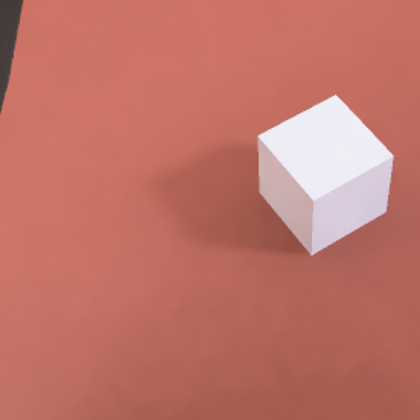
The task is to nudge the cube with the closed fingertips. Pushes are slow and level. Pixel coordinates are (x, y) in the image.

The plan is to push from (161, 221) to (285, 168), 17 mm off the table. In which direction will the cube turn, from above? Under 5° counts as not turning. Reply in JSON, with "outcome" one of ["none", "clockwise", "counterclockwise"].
{"outcome": "clockwise"}

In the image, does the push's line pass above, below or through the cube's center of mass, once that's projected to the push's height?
Above it

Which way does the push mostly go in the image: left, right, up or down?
right
